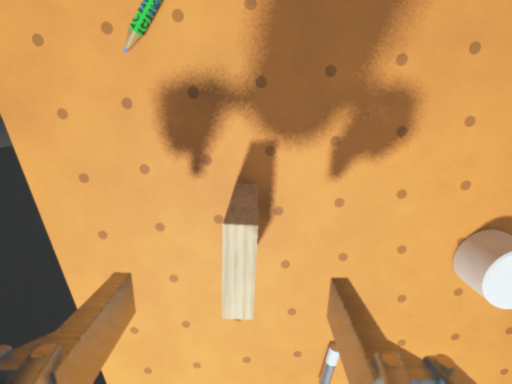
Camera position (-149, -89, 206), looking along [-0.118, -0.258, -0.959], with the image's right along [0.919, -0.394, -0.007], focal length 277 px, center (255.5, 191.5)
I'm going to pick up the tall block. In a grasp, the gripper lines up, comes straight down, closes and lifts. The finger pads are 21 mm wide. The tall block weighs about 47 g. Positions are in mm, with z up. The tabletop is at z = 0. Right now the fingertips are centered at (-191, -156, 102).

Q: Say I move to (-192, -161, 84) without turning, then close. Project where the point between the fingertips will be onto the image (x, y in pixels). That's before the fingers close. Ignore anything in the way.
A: (236, 280)

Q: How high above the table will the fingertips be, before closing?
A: 84 mm

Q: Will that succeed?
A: No.

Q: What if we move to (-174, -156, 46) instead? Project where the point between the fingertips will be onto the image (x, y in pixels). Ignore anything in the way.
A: (263, 229)

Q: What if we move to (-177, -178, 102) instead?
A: (277, 323)

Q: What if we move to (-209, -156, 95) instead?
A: (198, 298)

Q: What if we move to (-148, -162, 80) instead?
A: (315, 246)

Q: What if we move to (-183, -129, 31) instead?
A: (234, 189)

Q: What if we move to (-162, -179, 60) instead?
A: (297, 262)
